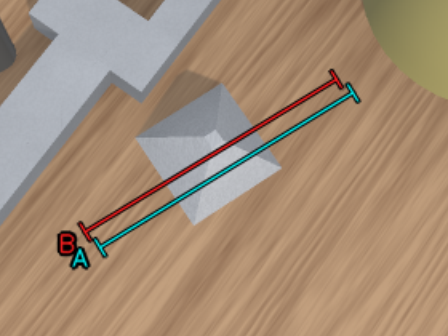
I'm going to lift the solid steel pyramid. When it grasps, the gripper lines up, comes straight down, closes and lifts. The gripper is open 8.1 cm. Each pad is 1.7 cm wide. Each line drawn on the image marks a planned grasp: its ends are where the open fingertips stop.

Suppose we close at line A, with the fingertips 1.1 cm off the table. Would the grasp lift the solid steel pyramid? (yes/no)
no
